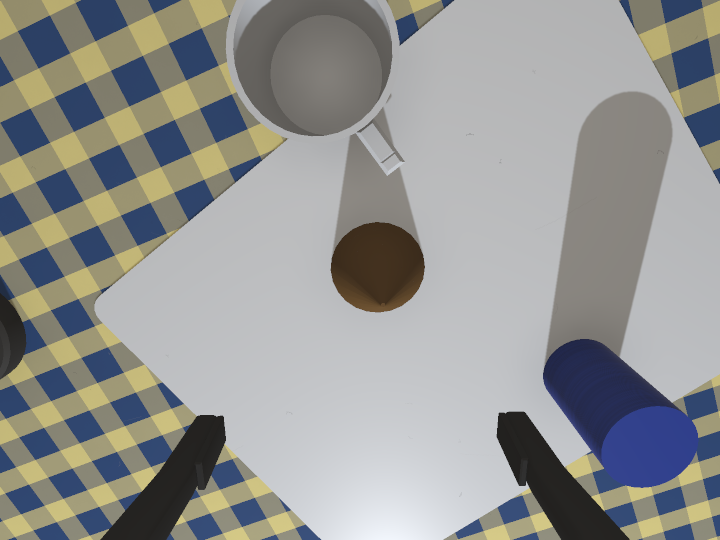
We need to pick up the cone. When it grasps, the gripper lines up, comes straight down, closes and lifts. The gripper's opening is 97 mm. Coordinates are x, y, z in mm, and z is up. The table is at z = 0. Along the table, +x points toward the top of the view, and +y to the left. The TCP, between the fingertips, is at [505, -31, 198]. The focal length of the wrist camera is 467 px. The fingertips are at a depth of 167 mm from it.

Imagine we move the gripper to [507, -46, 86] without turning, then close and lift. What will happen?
The fingers miss it, and close on air.

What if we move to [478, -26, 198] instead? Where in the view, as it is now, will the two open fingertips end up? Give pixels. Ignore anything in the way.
[217, 490] and [477, 487]

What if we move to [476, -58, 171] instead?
[311, 446] and [536, 443]

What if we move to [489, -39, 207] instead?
[245, 483] and [524, 480]

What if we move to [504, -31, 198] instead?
[225, 431] and [496, 427]

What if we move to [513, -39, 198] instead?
[246, 407] and [522, 404]

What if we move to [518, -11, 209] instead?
[152, 414] and [450, 411]

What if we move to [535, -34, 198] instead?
[227, 350] and [514, 346]
